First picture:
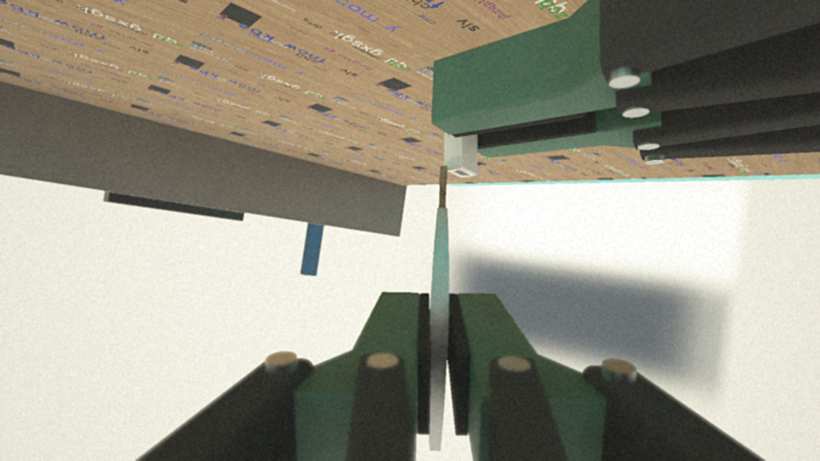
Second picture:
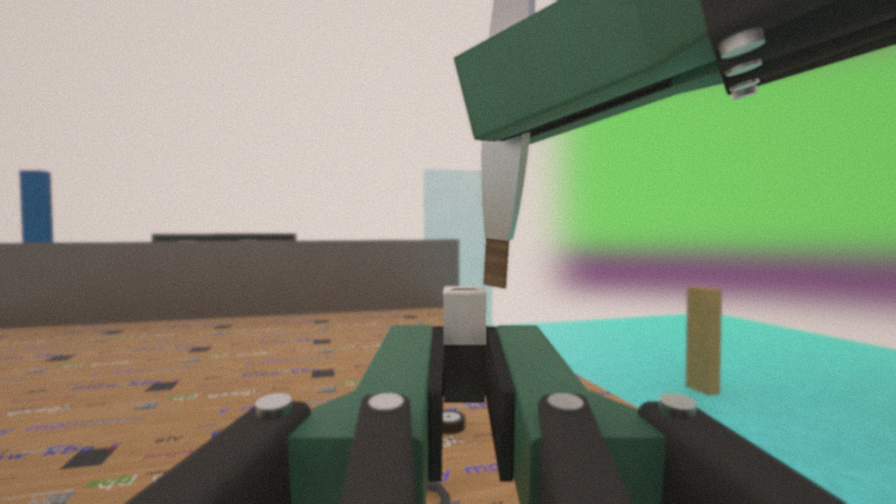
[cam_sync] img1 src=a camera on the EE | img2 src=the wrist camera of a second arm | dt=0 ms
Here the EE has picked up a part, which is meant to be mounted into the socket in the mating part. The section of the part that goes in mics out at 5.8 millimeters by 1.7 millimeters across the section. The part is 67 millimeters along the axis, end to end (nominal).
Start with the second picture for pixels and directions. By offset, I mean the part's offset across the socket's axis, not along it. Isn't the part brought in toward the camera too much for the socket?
No
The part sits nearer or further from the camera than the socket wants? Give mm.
Further, 2.0 mm.
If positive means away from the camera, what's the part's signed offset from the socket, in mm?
+2.0 mm
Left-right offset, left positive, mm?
-6.9 mm
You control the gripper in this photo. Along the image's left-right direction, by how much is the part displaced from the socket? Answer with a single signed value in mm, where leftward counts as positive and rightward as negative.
-6.9 mm
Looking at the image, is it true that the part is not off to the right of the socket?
No
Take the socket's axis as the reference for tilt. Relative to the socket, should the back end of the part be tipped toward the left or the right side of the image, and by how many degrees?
Toward the left side, 2 degrees
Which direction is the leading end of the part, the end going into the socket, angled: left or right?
left
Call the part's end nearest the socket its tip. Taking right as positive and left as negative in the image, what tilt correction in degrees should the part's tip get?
2°
